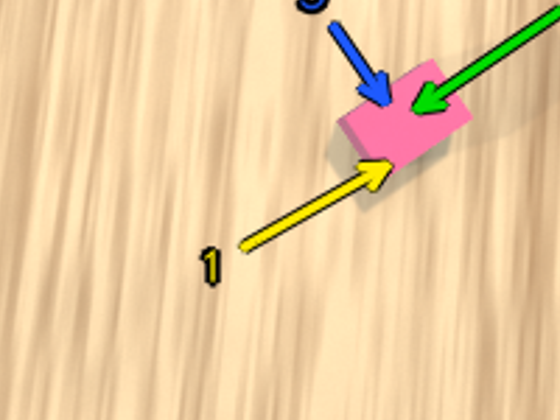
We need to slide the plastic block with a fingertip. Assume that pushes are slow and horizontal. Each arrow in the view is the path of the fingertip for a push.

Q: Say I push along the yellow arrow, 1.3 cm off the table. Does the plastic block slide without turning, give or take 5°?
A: No.
